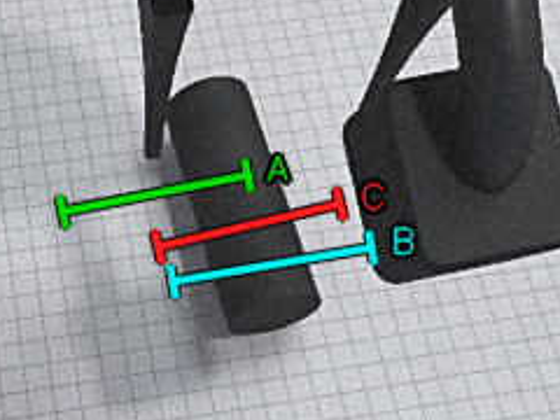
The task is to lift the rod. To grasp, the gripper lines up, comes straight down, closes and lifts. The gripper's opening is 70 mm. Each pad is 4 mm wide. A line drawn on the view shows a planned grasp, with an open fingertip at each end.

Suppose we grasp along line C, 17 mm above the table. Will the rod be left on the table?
No
